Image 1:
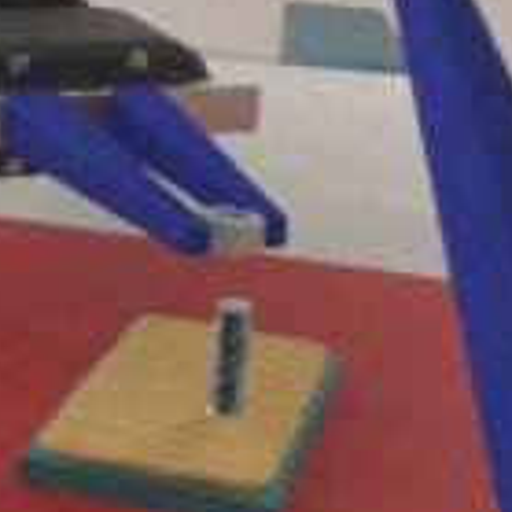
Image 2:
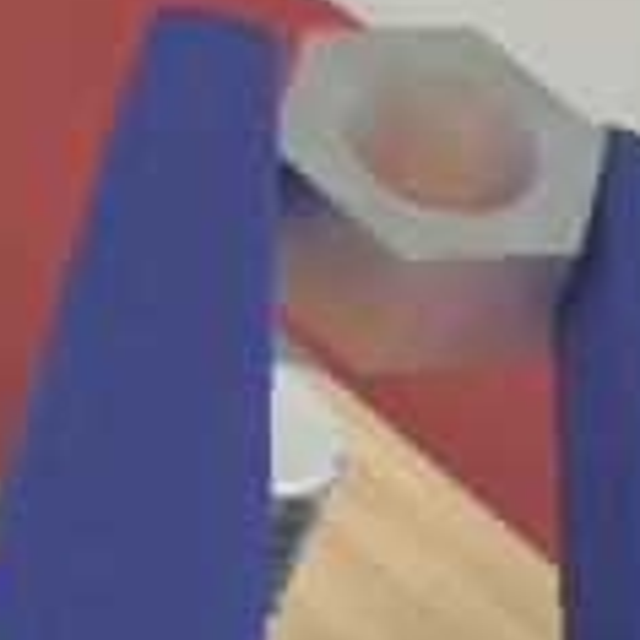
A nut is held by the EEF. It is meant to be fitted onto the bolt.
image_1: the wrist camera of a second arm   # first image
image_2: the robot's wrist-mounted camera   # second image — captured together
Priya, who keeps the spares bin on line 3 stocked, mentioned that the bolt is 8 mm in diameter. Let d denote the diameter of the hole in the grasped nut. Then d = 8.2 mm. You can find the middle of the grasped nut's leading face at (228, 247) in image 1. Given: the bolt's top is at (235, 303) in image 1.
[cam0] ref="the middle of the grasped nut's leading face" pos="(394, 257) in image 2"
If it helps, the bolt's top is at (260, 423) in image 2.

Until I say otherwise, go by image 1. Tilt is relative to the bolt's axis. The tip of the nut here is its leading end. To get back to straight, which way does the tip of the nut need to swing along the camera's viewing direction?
Away from the camera
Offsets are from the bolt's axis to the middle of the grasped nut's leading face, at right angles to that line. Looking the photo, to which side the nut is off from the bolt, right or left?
Left
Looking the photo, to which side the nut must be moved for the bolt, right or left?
Right
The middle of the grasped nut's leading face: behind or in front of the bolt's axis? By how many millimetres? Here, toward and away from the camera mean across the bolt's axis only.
behind, 0.3 mm
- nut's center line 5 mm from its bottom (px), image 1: (230, 223)
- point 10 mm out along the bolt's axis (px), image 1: (239, 258)
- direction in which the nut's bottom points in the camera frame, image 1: [-0.10, 1.00, -0.01]
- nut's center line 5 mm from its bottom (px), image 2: (429, 171)
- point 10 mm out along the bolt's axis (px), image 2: (332, 255)
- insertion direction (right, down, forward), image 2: [-0.35, 0.74, 0.57]
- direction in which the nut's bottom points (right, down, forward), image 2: [-0.32, 0.72, 0.62]
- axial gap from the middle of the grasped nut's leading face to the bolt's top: 12.0 mm
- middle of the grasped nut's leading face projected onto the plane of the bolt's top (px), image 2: (306, 459)
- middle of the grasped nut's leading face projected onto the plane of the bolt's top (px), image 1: (223, 302)
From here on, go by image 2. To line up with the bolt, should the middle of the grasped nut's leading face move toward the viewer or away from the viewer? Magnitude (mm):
away, 1.0 mm
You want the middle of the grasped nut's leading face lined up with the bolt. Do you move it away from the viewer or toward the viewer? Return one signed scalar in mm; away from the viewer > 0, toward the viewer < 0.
1.0
